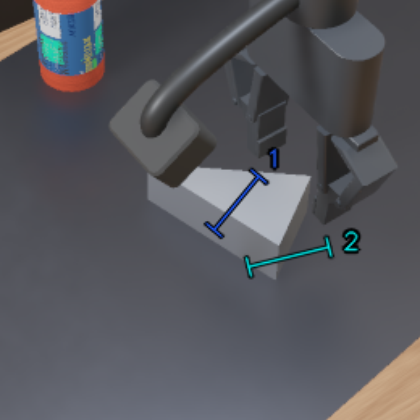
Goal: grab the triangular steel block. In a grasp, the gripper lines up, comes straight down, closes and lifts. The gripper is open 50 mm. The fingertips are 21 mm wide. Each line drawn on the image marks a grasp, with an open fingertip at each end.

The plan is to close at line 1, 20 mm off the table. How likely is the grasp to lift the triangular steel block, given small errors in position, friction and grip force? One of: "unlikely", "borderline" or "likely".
likely
